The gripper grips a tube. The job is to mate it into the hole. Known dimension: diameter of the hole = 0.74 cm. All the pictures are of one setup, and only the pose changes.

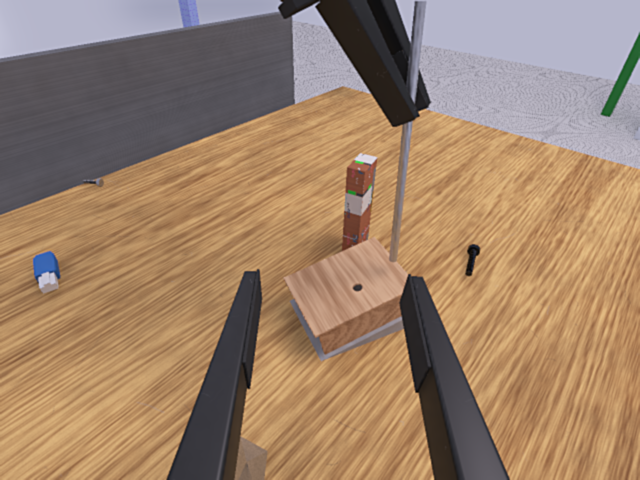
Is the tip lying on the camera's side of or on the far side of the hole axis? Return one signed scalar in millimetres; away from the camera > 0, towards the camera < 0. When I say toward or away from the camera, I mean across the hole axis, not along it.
14.5
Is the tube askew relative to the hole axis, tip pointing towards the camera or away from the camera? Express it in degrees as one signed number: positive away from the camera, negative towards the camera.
-11.5
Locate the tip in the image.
[392, 259]

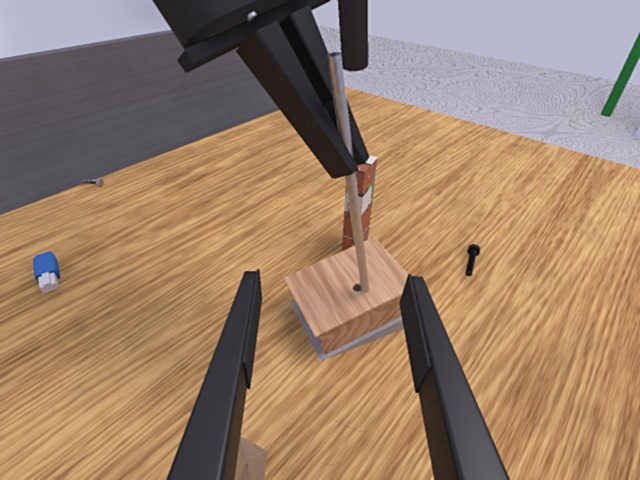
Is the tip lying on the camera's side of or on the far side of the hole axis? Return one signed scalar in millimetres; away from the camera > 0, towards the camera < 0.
-5.5
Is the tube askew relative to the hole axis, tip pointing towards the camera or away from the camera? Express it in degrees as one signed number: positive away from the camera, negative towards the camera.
0.0
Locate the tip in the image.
[365, 289]

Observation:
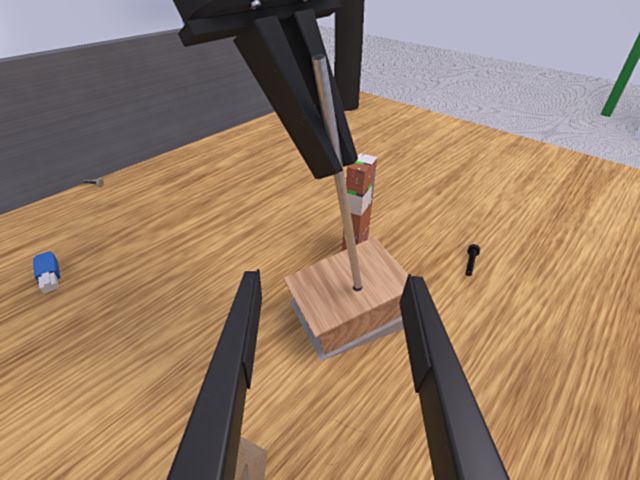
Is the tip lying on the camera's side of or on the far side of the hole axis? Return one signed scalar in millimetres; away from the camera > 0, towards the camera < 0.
-0.4
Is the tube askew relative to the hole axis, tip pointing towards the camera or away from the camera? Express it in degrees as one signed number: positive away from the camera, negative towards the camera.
1.4
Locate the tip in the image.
[357, 284]

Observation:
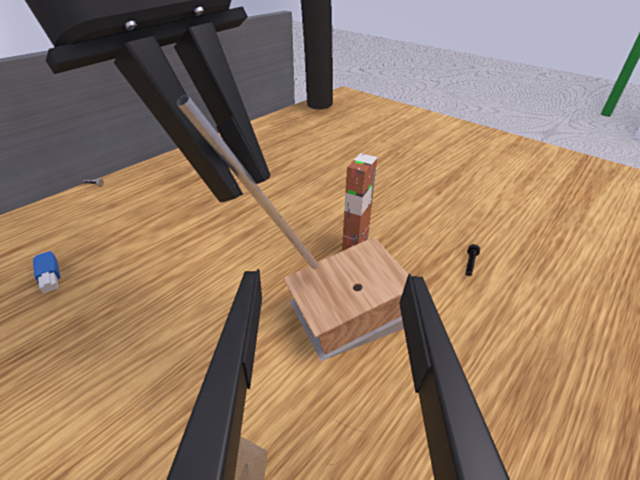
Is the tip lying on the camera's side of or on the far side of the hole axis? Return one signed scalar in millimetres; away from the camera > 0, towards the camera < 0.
17.4
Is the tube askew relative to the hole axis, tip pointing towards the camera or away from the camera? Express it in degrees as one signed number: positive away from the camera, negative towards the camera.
14.9
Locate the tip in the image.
[315, 266]

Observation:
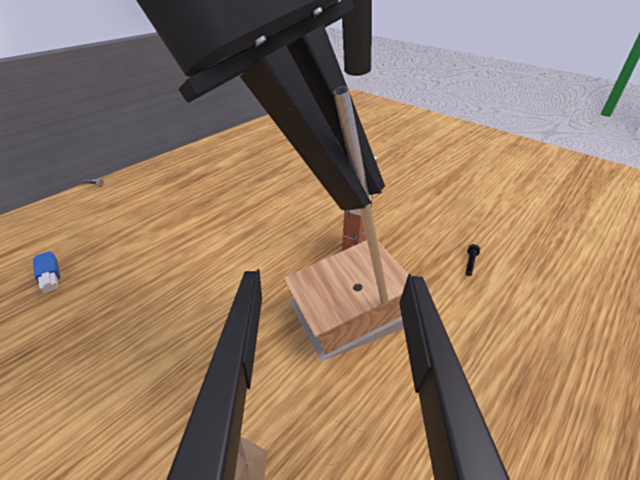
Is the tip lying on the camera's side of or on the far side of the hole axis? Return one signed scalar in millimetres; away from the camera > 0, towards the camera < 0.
-14.3
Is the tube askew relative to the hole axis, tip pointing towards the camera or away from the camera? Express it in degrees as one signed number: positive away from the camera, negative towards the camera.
6.8
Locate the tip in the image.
[384, 300]

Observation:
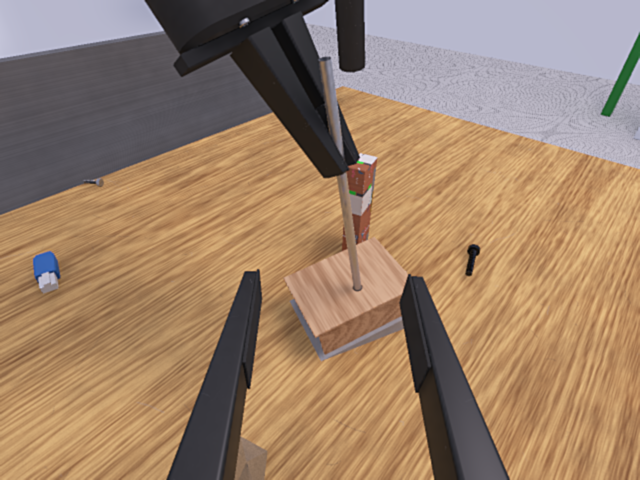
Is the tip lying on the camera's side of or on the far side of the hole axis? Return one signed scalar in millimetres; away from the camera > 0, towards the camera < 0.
0.0
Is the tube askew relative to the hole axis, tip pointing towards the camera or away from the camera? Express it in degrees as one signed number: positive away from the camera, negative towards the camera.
0.0
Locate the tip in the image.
[357, 286]

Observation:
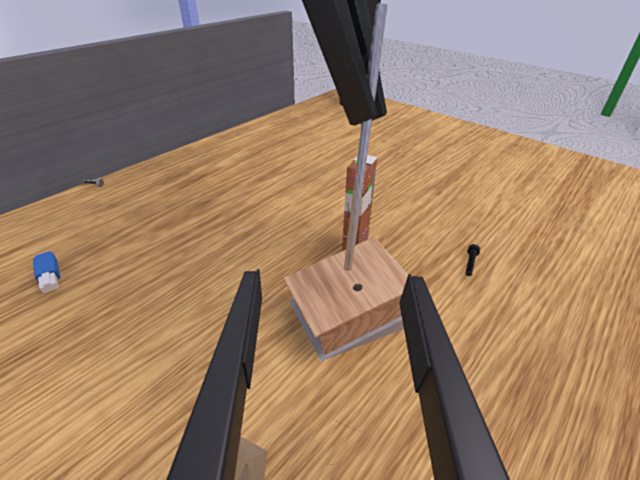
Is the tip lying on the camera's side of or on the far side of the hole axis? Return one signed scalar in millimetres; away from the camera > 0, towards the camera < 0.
3.8
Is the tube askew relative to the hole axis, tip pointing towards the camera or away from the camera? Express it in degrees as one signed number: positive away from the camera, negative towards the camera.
-15.9
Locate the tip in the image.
[347, 268]
